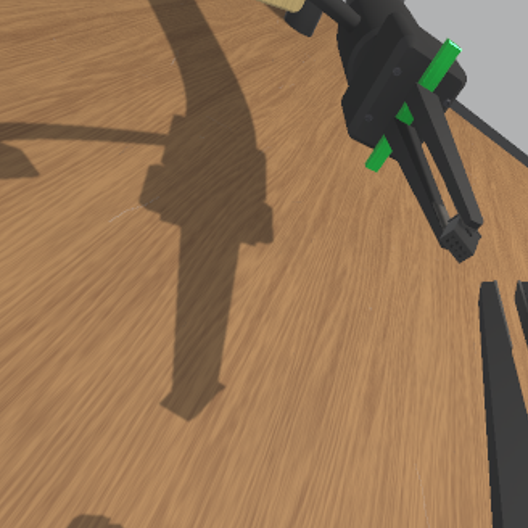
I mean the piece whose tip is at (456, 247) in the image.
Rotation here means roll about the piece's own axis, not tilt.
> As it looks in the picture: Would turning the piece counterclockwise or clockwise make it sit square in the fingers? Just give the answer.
Counterclockwise
